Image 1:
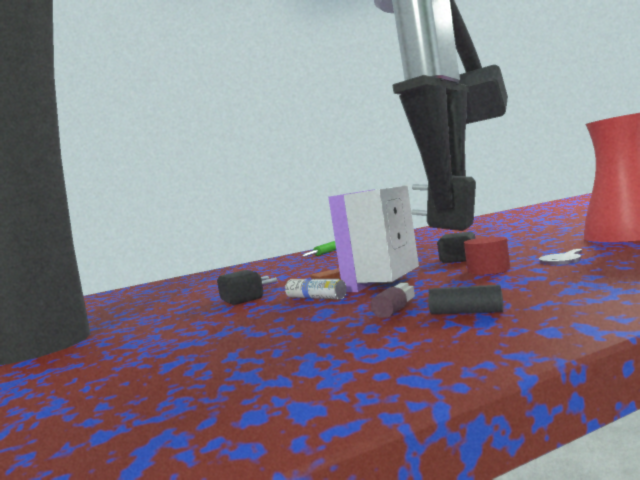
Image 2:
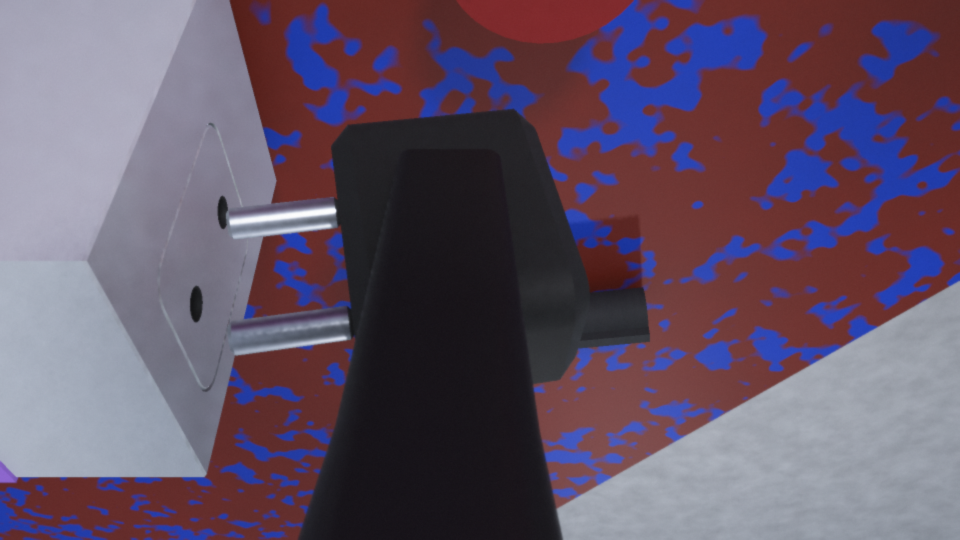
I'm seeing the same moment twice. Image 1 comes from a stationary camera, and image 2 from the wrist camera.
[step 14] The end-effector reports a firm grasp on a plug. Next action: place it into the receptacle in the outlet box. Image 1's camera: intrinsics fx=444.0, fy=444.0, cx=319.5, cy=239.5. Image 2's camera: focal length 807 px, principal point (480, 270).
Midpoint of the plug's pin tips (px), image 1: (412, 199)
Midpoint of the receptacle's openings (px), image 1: (397, 223)
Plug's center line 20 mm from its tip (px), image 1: (438, 201)
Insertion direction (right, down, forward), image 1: [-0.82, 0.08, 0.57]
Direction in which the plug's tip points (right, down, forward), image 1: [-0.81, -0.13, 0.57]
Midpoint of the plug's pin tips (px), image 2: (229, 278)
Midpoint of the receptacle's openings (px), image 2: (210, 256)
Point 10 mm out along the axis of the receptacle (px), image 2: (274, 256)
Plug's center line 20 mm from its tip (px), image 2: (381, 259)
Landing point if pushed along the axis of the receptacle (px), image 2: (159, 278)
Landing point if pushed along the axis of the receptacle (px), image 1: (401, 201)

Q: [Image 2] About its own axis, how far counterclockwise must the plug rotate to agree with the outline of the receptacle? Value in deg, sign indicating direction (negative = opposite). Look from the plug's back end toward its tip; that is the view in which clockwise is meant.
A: -3

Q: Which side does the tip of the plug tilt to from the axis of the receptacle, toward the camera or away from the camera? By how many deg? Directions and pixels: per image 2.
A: 9° toward

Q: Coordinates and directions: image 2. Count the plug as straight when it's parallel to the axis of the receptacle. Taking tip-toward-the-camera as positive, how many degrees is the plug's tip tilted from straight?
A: 9 degrees

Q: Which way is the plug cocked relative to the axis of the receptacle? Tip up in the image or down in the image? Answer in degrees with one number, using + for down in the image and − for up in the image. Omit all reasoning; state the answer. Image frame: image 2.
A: 7

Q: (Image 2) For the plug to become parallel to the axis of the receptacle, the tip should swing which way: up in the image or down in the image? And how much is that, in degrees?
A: 7° up

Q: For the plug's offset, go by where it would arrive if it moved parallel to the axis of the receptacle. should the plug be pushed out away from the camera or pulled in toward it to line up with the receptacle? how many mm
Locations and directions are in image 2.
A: pushed out away from the camera, 20.0 mm

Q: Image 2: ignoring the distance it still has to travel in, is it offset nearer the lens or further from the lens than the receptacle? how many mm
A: nearer the lens, 20.0 mm

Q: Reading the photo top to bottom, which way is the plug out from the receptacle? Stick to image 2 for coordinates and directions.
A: Toward the bottom

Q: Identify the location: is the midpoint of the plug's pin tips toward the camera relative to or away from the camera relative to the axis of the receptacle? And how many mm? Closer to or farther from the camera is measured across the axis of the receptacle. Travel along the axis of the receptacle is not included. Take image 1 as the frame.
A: 12.1 mm away

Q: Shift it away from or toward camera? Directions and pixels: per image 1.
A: Toward

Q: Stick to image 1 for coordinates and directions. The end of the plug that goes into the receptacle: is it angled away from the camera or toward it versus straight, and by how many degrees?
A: Away from the camera, 2°
